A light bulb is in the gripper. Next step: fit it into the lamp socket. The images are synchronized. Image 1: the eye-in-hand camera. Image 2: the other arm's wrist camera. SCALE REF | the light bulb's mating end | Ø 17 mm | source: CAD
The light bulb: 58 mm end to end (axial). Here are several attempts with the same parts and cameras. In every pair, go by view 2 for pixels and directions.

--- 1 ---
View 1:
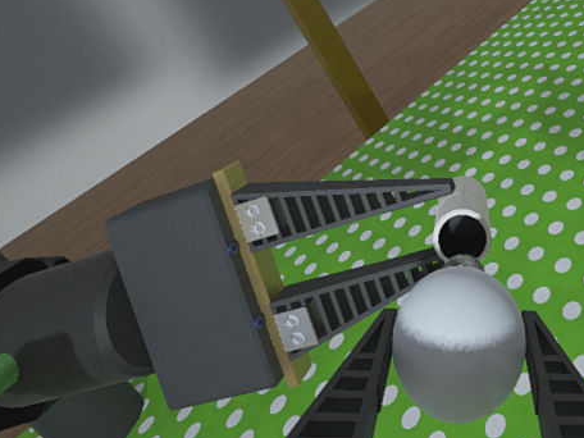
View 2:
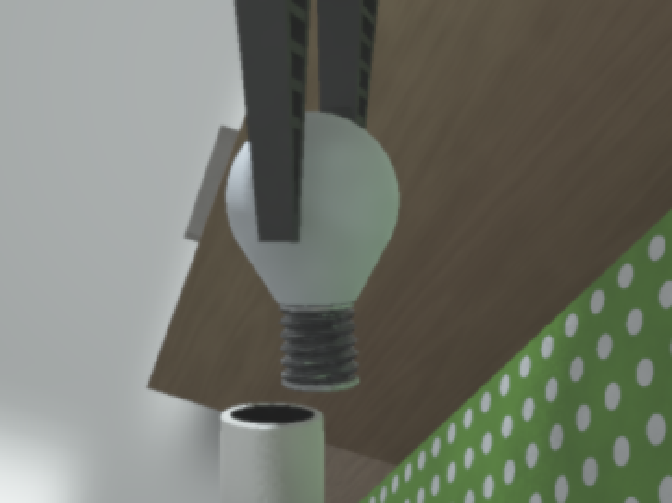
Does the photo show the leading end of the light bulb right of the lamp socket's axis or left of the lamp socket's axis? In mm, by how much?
right, 10.4 mm

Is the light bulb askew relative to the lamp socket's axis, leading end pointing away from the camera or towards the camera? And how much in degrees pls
away, 1.2°

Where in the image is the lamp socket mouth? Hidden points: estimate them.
(272, 414)

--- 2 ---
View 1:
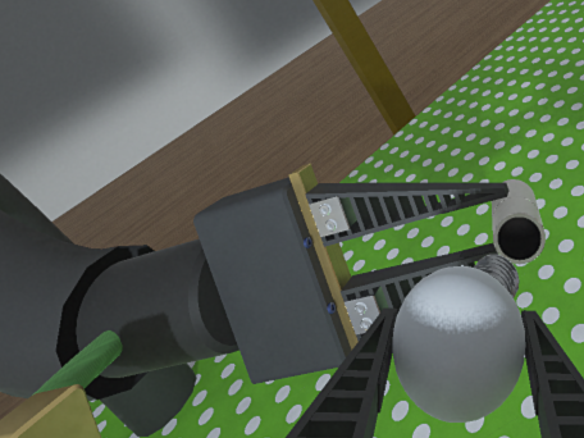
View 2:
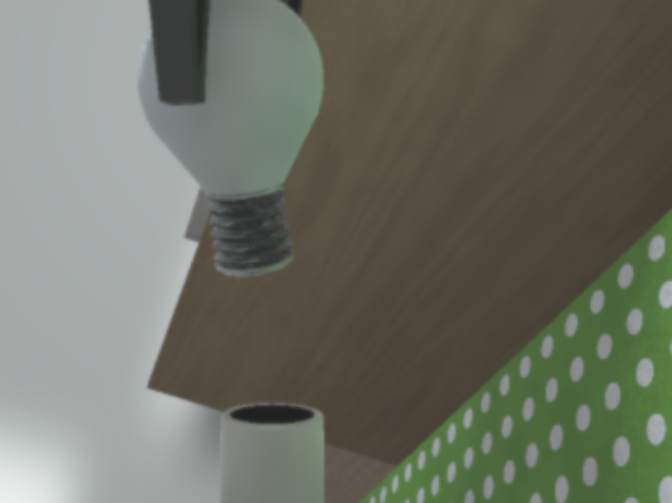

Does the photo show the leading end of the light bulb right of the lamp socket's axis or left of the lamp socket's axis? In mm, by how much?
left, 3.7 mm

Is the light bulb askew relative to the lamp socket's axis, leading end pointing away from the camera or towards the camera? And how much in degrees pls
away, 16.4°

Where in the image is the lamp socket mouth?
(272, 414)

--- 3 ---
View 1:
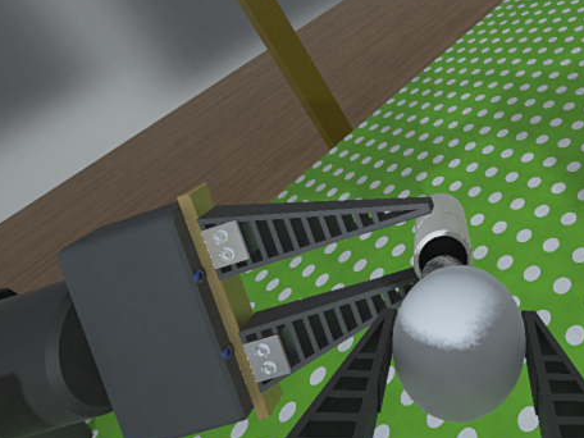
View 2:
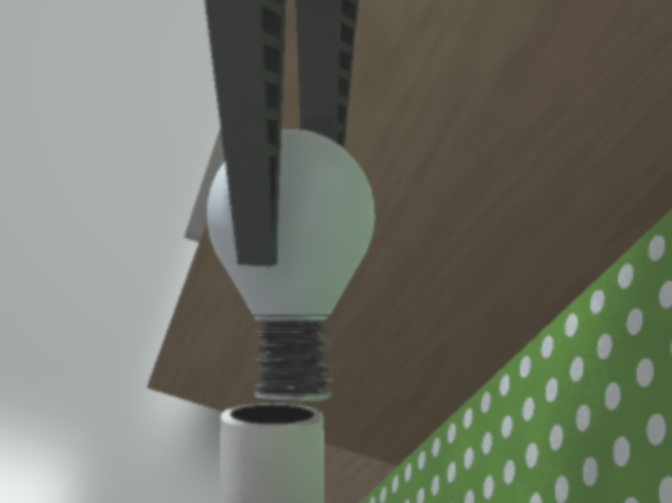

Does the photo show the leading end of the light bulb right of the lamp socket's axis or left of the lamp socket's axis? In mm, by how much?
right, 4.4 mm

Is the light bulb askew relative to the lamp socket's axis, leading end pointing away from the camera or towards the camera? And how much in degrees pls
towards, 5.2°

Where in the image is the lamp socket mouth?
(272, 414)
